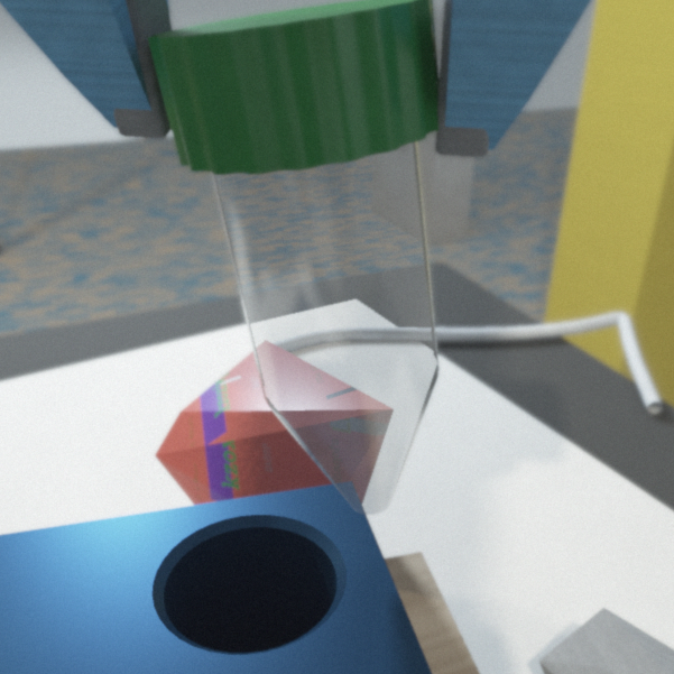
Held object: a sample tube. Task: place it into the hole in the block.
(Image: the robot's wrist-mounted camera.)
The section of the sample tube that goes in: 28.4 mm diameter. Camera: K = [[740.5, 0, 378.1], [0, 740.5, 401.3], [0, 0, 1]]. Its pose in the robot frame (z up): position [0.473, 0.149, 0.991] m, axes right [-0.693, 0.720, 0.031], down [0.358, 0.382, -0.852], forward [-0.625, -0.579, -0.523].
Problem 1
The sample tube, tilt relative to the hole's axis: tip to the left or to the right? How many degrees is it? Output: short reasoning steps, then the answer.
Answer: Tip at (371, 501)
50 mm back along its center line: (326, 228)
If it were straight, that would be at (381, 227)
The difference has a component of 54.1 px to the left
At about 6.99 px/mm, that's 54.1 / 6.99 = 7.7 mm
Its tail end leans asin(7.7 / 50) = 9° that way, so its tip points to the right
So: right, 9 degrees
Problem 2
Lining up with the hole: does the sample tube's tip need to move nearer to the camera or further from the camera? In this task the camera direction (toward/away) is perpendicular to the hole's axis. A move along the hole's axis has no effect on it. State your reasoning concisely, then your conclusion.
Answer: Tip at (371, 501), hole at (251, 577)
Gap along the axis ≈ 10.2 mm
Pushed straight in, it lands at (370, 544)
Its miss has a component of 27.3 px further from the camera
Scale that way ≈ 3.93 px/mm
Offset = 27.3 / 3.93 = 6.9 mm
So: nearer
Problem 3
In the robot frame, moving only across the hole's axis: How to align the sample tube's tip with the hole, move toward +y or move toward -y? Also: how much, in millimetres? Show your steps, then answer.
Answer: Move to the right ≈ -21.4 mm, along [-0.76, 0.65, 0.00]
Move further from the camera ≈ -6.9 mm, along [-0.65, -0.76, 0.00]
y: -21.4 × 0.65 + -6.9 × -0.76 = -8.7 mm
So: -y, 8.7 mm
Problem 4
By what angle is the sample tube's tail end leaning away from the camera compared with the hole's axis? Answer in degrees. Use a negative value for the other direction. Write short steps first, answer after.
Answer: If it were straight, the sample tube would be seen about 51° from end-on
It's seen about 52° from end-on
Its tail end leans 52 - 51 = 1° further from the camera, so its tip points nearer to the camera
So: 1
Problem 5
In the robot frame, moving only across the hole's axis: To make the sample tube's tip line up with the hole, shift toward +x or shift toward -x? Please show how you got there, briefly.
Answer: Move to the right ≈ -21.4 mm, along [-0.76, 0.65, 0.00]
Move further from the camera ≈ -6.9 mm, along [-0.65, -0.76, 0.00]
x: -21.4 × -0.76 + -6.9 × -0.65 = 20.7 mm
So: +x
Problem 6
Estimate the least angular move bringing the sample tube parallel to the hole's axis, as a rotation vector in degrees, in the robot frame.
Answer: [-7, -6, 0]
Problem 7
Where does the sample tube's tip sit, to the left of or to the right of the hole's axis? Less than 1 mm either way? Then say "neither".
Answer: right
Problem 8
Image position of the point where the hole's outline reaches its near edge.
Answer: (245, 645)
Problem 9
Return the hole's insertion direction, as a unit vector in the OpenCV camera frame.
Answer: [-0.03, 0.85, 0.52]
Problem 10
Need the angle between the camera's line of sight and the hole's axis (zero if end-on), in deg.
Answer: 46 degrees
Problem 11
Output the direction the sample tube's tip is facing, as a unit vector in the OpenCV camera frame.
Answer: [0.13, 0.85, 0.51]
